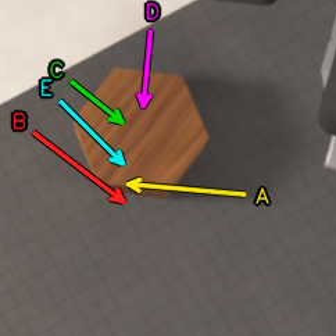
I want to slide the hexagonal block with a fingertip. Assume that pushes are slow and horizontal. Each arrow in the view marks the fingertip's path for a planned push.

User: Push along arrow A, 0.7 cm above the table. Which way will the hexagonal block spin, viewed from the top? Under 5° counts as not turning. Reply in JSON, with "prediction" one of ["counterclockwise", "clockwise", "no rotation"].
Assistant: {"prediction": "clockwise"}

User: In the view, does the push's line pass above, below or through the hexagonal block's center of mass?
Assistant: Below it

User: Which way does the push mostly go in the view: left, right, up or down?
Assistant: left

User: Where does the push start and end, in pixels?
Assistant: From (244, 194) to (128, 184)
